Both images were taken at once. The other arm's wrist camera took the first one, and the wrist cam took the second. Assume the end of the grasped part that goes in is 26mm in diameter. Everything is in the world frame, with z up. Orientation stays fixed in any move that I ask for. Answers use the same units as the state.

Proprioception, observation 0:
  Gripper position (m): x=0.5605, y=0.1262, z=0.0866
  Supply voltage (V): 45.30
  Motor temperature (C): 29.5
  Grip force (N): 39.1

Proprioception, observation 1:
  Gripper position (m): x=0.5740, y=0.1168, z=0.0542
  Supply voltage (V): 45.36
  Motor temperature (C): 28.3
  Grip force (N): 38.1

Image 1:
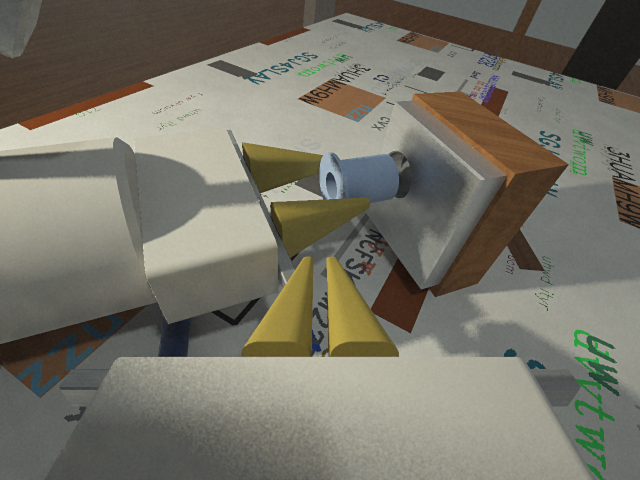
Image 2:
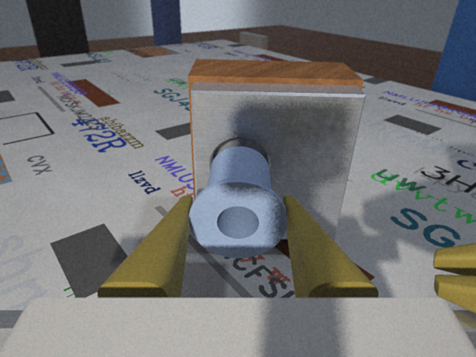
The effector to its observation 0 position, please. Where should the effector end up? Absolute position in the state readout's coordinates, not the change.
x=0.5605, y=0.1262, z=0.0866
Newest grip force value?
38.1 N
